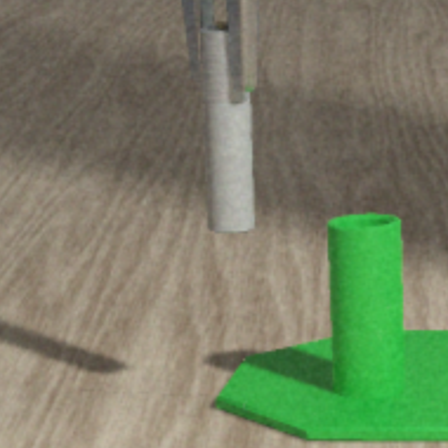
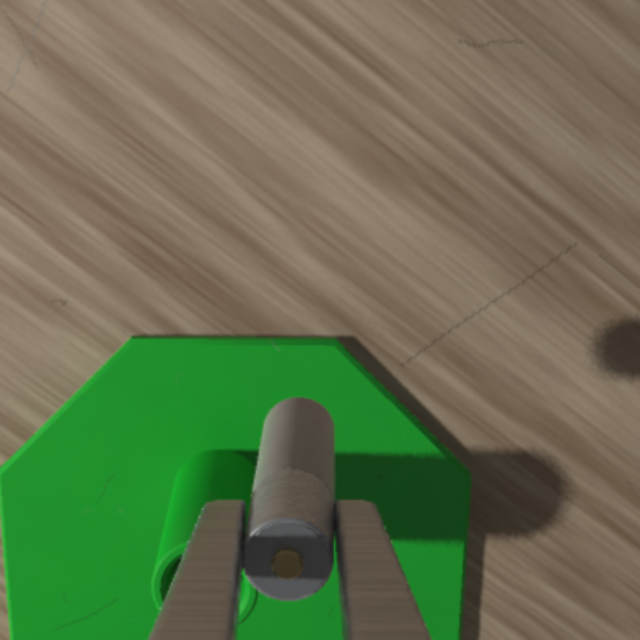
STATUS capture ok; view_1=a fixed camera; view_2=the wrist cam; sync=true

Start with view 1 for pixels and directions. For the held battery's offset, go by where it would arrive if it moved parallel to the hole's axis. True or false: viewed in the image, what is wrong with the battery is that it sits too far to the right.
False

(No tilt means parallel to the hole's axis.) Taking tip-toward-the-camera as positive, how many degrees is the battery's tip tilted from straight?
-1.8 degrees

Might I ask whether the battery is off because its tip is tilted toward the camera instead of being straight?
No

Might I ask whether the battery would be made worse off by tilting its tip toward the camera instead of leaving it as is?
No

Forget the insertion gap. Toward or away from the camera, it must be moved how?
Away from the camera
